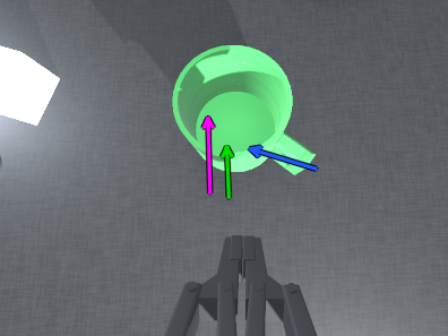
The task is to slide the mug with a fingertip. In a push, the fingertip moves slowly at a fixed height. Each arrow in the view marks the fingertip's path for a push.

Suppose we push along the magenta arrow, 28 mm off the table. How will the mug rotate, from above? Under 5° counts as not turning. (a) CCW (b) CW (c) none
b
